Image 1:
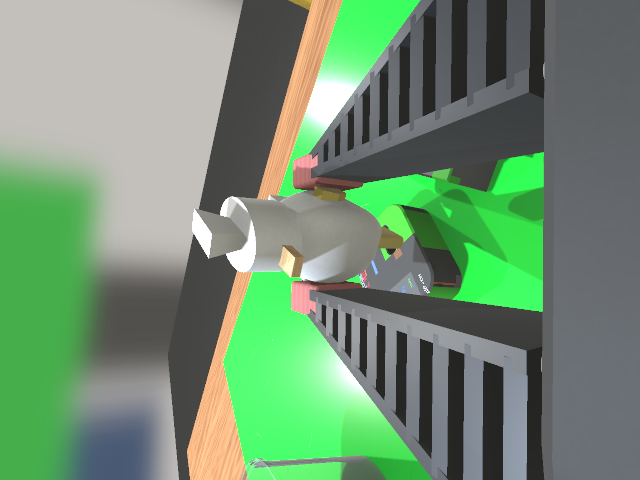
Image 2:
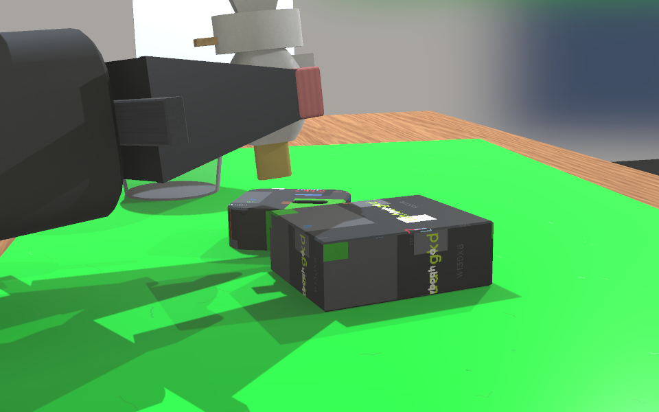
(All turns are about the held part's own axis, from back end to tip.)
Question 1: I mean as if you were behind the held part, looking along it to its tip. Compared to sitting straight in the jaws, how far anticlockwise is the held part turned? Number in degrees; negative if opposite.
-22
